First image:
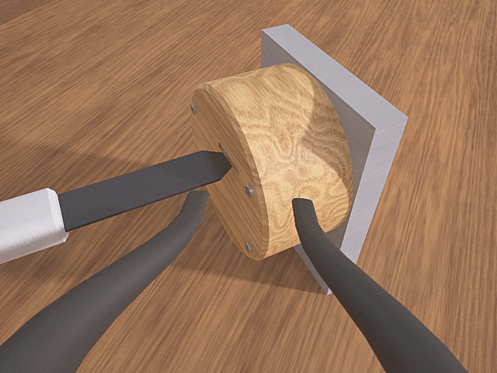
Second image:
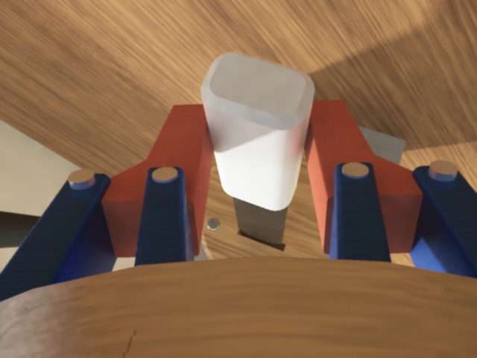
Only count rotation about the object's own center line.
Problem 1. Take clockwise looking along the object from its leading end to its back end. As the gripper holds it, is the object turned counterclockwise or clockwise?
counterclockwise
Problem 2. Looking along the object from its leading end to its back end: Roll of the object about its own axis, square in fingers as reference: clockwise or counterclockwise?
counterclockwise
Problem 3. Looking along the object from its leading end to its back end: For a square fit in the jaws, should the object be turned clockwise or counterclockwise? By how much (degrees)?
22 deg clockwise
